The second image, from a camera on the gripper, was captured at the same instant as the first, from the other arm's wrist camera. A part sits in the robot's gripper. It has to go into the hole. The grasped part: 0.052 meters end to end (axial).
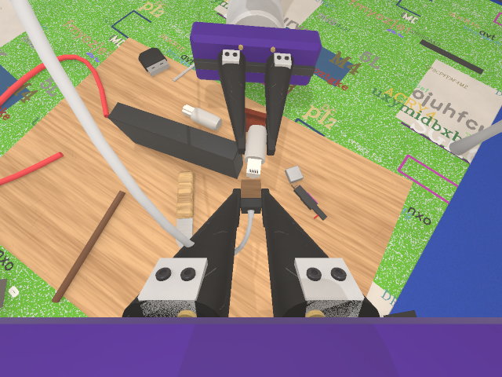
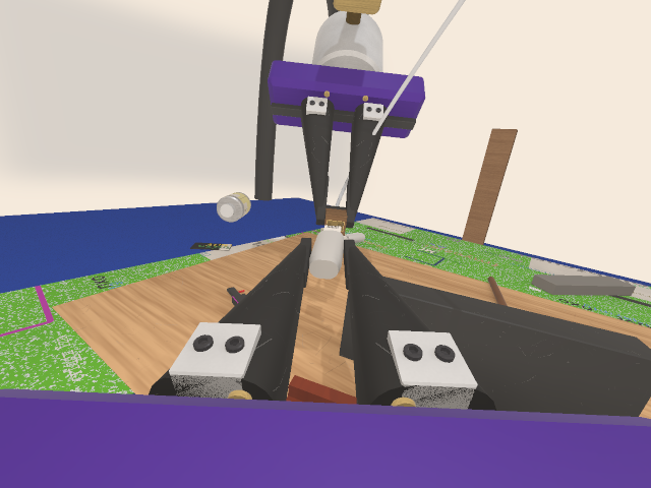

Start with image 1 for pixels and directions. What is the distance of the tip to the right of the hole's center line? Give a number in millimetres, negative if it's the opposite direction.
+2
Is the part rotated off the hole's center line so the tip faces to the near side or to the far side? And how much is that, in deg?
near side, 3.1°
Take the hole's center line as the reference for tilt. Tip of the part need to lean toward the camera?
No
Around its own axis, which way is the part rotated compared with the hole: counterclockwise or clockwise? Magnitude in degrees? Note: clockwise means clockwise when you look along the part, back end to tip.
counterclockwise, 3.8°
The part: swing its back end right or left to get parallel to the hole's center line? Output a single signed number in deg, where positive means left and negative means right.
+5.2
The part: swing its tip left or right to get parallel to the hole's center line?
right
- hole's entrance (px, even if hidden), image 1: (250, 183)
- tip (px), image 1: (253, 175)
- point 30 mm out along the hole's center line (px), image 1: (250, 152)
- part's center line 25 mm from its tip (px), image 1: (255, 151)
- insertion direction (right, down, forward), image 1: [0.00, 0.91, -0.42]
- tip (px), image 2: (332, 229)
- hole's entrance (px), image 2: (335, 225)
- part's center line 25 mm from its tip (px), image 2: (329, 246)
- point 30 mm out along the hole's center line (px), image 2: (335, 242)
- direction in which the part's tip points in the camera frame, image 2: [0.12, -0.46, 0.88]
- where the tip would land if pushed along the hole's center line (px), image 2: (332, 226)
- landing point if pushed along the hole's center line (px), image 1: (253, 183)
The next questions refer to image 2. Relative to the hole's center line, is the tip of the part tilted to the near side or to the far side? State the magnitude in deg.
near side, 2.4°
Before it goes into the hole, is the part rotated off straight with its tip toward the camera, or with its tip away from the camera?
It's rotated with its tip toward the camera.
